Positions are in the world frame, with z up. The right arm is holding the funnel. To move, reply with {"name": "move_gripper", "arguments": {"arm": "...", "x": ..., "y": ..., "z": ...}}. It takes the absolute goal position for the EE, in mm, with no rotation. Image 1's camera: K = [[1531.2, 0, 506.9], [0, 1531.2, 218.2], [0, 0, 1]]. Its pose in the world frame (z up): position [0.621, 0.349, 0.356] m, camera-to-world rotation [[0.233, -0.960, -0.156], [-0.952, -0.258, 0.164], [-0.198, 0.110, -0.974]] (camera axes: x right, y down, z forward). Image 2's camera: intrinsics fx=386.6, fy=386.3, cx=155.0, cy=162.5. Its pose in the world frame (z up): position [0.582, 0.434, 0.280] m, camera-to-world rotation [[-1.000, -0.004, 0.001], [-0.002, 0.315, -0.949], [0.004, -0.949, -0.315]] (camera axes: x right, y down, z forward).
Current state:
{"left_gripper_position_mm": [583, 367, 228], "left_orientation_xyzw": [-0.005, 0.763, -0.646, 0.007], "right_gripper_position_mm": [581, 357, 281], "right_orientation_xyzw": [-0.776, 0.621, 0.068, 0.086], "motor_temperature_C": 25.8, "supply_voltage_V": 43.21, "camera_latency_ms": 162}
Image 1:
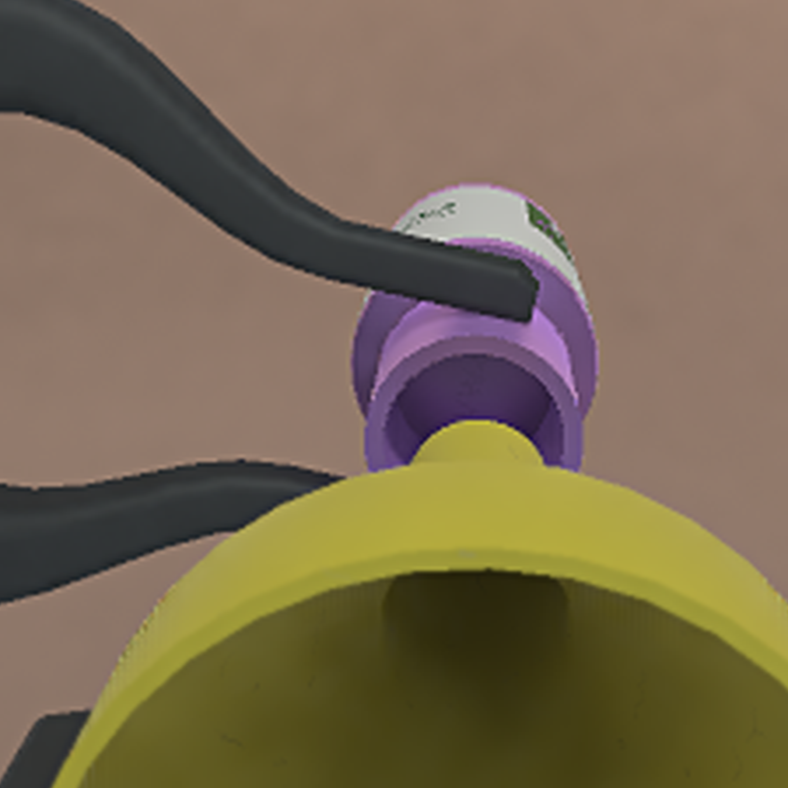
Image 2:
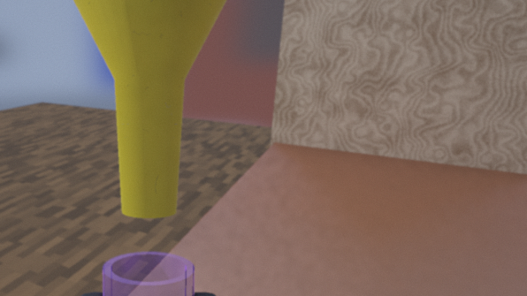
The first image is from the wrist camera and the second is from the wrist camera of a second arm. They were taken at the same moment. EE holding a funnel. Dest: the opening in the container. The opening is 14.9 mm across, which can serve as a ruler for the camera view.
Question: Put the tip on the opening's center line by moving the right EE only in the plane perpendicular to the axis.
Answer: {"name": "move_gripper", "arguments": {"arm": "right", "x": 581, "y": 357, "z": 281}}
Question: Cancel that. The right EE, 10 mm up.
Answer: {"name": "move_gripper", "arguments": {"arm": "right", "x": 581, "y": 357, "z": 291}}
